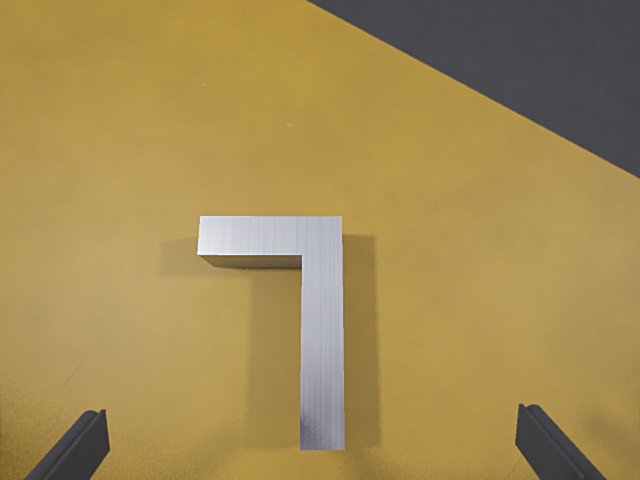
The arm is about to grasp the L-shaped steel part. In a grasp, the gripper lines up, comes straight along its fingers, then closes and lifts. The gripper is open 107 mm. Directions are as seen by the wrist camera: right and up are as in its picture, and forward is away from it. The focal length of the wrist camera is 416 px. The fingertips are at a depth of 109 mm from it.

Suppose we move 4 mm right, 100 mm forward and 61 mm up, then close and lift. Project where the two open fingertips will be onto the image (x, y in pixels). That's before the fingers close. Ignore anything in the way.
(218, 216) and (430, 215)

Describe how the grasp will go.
A finger hits the L-shaped steel part on the way in.

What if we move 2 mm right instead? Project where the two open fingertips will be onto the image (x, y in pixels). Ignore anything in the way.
(117, 427) and (524, 421)

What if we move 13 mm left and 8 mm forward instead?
(75, 416) and (455, 411)

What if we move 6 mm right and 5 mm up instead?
(131, 411) and (539, 405)

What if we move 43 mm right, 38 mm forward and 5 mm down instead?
(286, 396) and (588, 392)
